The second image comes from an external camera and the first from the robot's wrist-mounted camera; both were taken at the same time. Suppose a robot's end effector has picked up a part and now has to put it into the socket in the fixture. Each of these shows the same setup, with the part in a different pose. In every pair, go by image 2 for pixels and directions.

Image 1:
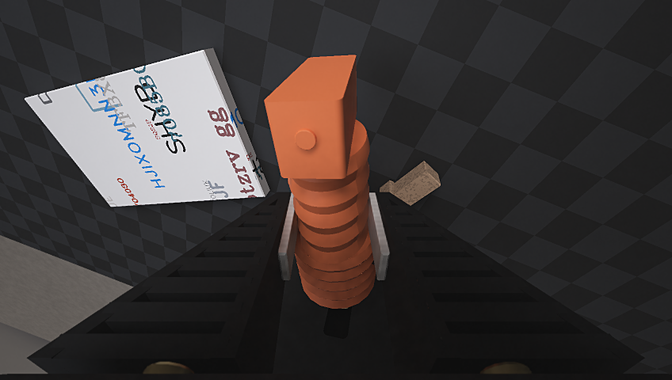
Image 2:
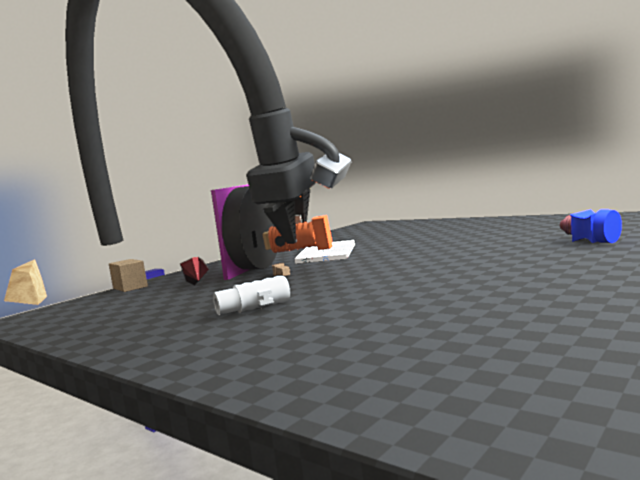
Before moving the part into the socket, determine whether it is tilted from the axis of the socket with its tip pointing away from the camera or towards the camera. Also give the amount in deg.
towards, 3.1°
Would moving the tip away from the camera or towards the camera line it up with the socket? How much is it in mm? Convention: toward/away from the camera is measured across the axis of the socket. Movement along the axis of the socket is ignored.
towards, 0.9 mm
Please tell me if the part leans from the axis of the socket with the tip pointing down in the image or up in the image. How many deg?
down, 3.7°
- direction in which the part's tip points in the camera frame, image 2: [-0.94, 0.13, 0.32]

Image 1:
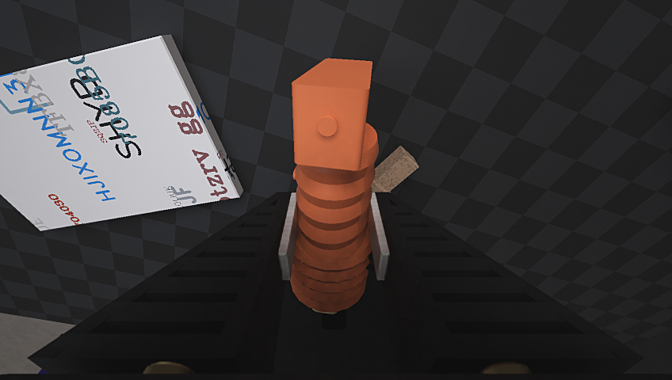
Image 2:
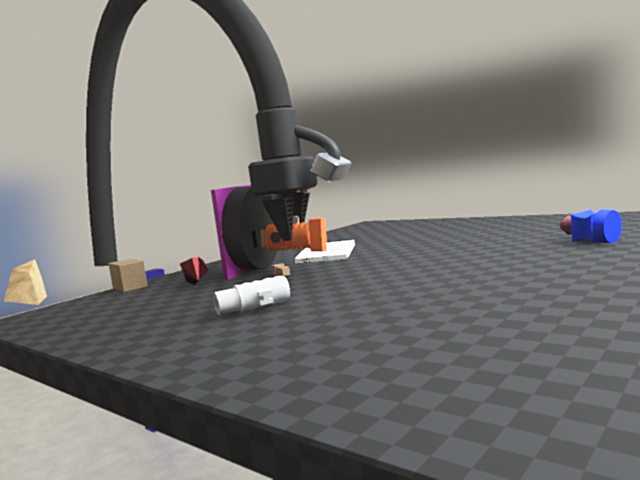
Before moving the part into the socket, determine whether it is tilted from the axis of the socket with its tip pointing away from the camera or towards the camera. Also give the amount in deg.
away, 1.3°
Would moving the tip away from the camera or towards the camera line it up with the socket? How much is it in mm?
towards, 2.6 mm
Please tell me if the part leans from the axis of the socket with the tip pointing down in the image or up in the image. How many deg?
up, 0.7°
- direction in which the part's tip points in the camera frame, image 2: [-0.92, 0.05, 0.40]

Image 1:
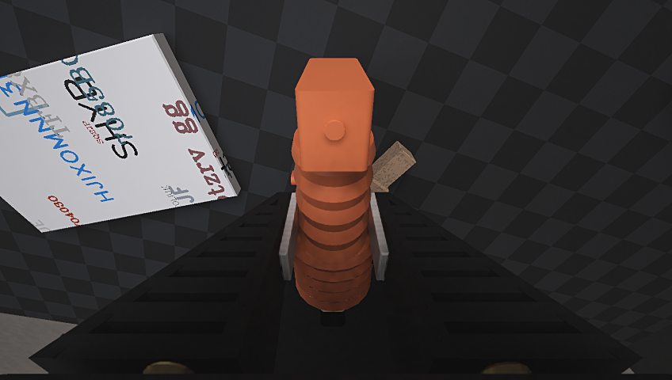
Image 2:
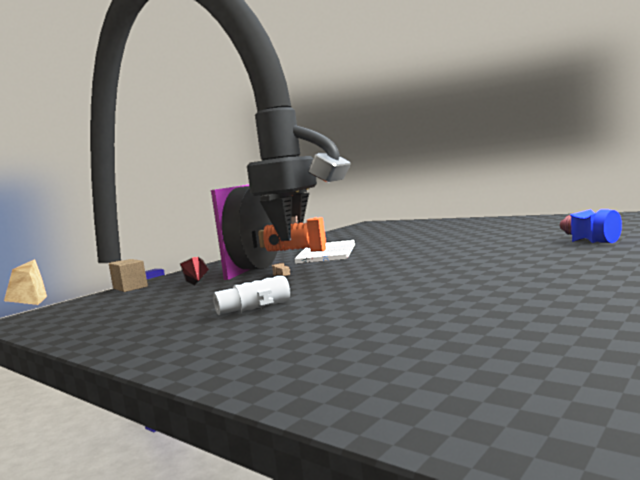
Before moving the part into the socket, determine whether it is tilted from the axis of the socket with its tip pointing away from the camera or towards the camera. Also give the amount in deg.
0.0°
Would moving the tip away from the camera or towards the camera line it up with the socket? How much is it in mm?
0.0 mm
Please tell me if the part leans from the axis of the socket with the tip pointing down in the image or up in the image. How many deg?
0.0°
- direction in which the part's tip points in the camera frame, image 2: [-0.92, 0.06, 0.38]

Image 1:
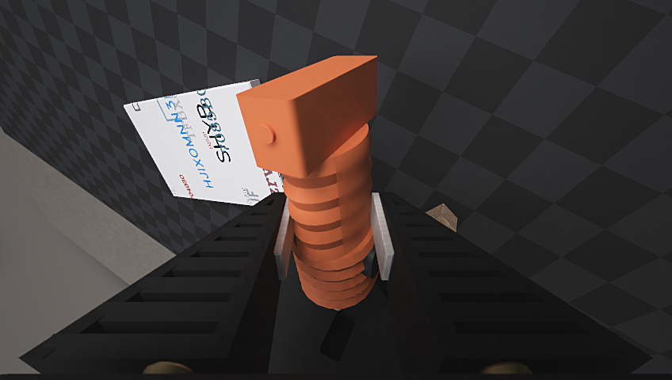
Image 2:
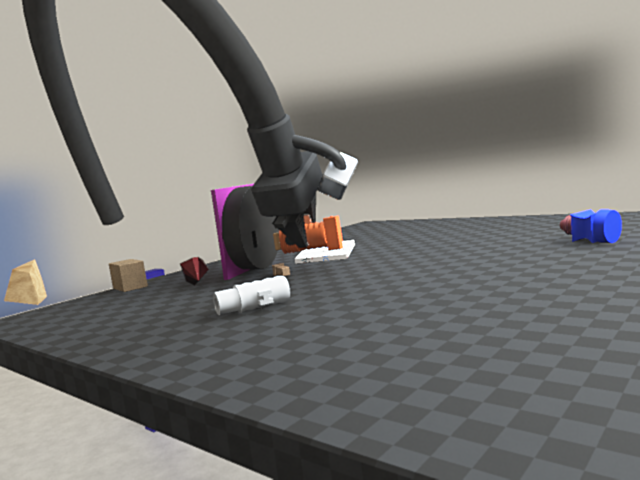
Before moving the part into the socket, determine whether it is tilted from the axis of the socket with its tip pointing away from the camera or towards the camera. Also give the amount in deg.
towards, 3.5°
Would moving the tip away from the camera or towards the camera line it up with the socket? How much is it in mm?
towards, 1.8 mm
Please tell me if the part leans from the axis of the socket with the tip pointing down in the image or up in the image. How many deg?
down, 4.0°
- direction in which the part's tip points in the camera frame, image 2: [-0.94, 0.13, 0.32]

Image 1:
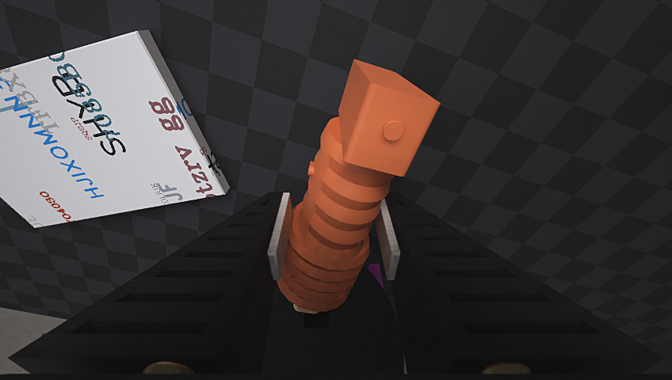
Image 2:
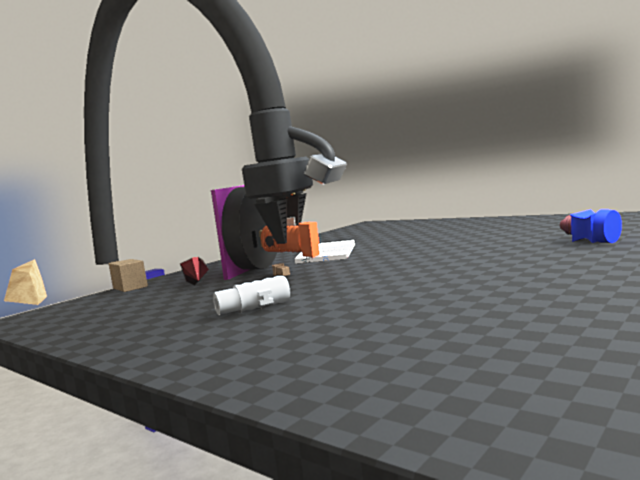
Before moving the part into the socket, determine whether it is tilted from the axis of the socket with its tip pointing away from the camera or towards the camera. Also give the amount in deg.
away, 15.6°
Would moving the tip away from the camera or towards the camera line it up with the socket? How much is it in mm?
towards, 3.7 mm
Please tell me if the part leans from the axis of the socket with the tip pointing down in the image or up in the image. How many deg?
up, 4.0°
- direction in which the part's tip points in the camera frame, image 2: [-0.79, -0.02, 0.61]
